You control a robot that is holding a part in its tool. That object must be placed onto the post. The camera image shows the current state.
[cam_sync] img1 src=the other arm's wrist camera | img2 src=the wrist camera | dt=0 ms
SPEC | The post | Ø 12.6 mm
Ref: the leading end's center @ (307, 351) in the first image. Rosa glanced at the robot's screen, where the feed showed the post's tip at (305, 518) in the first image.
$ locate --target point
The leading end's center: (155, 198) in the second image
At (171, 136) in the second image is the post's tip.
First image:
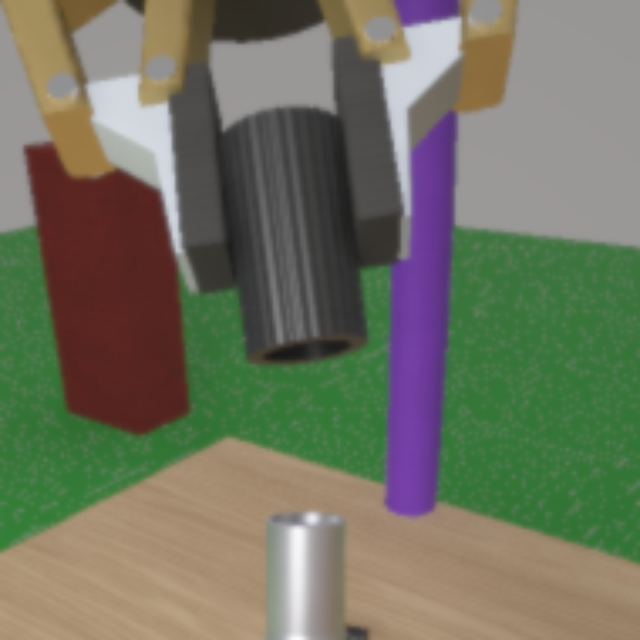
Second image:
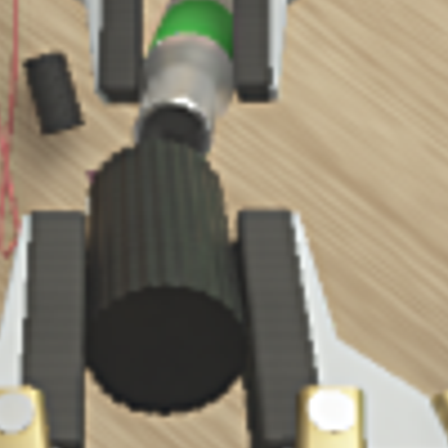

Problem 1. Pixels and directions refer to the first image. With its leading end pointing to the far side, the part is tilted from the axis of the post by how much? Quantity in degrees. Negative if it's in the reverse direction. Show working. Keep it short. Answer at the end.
If it were straight, the part would be seen about 91° from end-on
It's seen about 101° from end-on
Its tail end leans 101 - 91 = 10° to the far side, so its leading end points to the near side
=> -10
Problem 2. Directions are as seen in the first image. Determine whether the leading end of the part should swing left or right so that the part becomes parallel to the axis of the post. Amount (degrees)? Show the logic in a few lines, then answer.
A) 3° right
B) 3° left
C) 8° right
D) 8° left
Leading end at (307, 351)
30 mm back along its center line: (281, 148)
If it were straight, that would be at (309, 133)
The difference has a component of 28.1 px left
At about 6.9 px/mm, that's 28.1 / 6.9 = 4.1 mm
Its tail end leans asin(4.1 / 30) = 8° that way, so its leading end points right
=> D
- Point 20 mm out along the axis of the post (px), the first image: (307, 387)
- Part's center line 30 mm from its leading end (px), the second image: (165, 342)
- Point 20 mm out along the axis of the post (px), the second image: (159, 183)
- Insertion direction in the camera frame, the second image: [0.16, -0.25, 0.96]
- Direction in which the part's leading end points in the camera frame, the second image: [0.01, -0.42, 0.91]
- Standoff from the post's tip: 25.2 mm
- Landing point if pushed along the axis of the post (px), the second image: (171, 137)
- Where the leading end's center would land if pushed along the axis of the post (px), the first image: (305, 518)
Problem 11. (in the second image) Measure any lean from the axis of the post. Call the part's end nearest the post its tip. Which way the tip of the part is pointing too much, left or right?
It points too much to the left.
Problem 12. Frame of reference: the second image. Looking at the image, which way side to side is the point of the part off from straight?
Left
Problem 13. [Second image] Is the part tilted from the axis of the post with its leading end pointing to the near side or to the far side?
Near side
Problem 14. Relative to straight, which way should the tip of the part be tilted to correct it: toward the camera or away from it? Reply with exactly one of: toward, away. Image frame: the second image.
away
